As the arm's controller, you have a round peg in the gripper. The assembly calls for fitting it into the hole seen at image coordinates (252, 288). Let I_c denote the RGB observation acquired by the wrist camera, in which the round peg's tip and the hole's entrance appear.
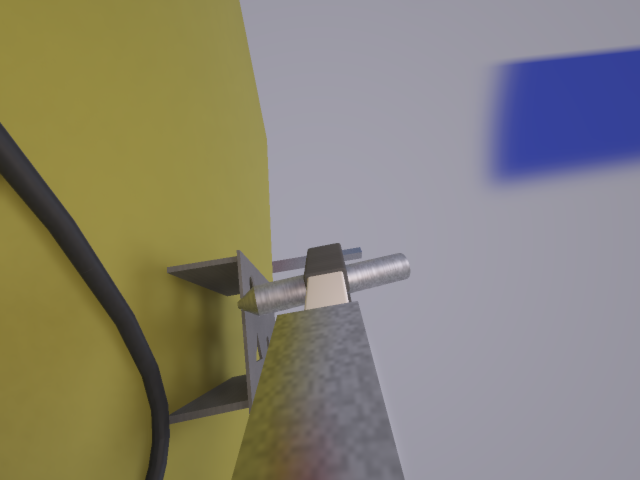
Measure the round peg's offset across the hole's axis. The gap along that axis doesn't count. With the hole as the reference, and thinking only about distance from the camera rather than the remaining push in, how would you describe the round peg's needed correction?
Further from the camera

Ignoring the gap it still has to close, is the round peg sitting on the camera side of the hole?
Yes

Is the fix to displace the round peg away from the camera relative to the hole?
Yes

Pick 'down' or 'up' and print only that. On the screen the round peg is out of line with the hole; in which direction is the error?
down

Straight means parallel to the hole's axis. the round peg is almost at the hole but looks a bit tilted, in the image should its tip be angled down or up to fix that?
its tip should be angled up.

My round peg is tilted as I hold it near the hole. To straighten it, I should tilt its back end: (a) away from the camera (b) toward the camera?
b

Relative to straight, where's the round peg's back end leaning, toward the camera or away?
It's leaning away from the camera.
